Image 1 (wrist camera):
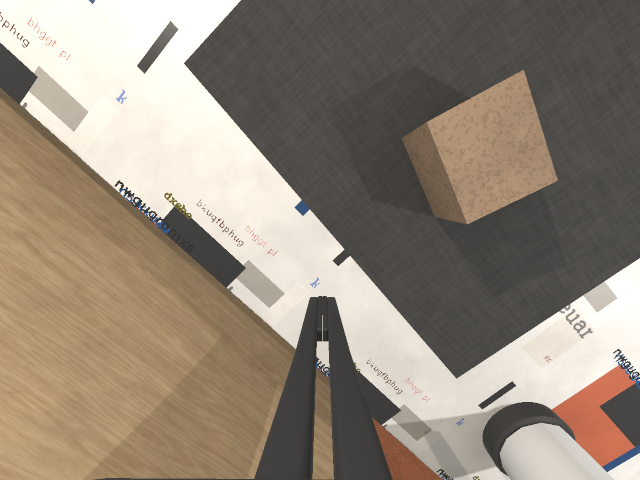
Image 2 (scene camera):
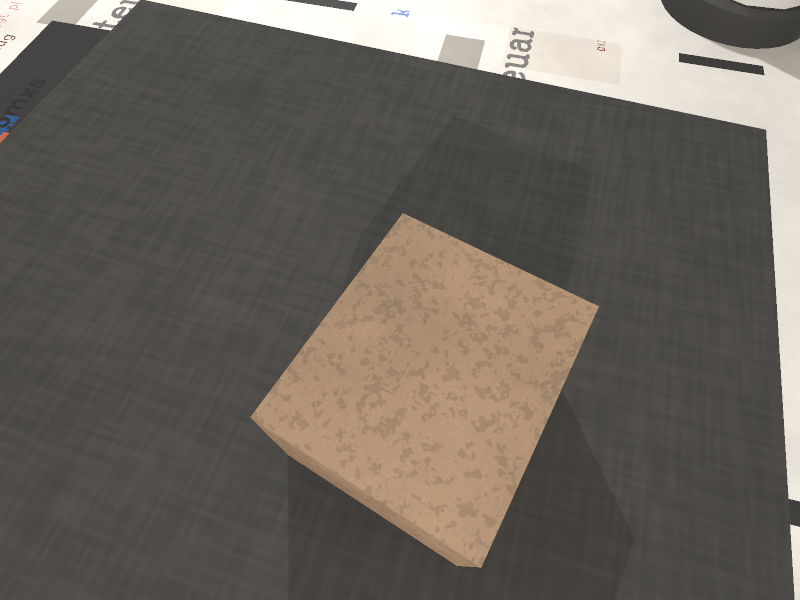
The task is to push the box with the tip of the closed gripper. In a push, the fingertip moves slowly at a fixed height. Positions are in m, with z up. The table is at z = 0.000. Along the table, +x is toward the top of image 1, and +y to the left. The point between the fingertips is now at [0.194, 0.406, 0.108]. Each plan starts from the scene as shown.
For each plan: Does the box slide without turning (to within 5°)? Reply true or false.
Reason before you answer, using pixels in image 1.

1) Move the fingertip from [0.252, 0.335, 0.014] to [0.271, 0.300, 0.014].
Center of mass: [470, 157]
Path: [403, 190] to [445, 168]
Looking along the push, its line passes 0.001 m right of the center of mass.
That leaves almost no lever to turn it.
Answer: true

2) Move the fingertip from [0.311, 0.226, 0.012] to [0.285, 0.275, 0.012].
Center of mass: [470, 157]
Path: [538, 118] to [475, 151]
The line of the push goes through the center of mass.
That leaves almost no lever to turn it.
Answer: true

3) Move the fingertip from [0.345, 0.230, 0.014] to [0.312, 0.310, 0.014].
Center of mass: [470, 157]
Path: [544, 70] to [439, 117]
Looking along the push, its line passes 0.039 m right of the center of mass.
Pushing on the right turns it counterclockwise.
Answer: false

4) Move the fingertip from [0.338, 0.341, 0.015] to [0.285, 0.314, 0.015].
Center of mass: [470, 157]
Path: [403, 81] to [431, 151]
Looking along the push, its line passes 0.021 m right of the center of mass.
Pushing on the right turns it counterclockwise.
Answer: false

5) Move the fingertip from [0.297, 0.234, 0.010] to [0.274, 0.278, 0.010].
Center of mass: [470, 157]
Path: [524, 137] to [468, 165]
Looking along the push, its line passes 0.008 m left of the center of mass.
Pushing on the left turns it clockwise.
Answer: false

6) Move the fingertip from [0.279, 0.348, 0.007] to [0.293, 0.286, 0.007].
Center of mass: [470, 157]
Path: [388, 159] to [459, 143]
Looking along the push, its line passes 0.014 m left of the center of mass.
Pushing on the left turns it clockwise.
Answer: false
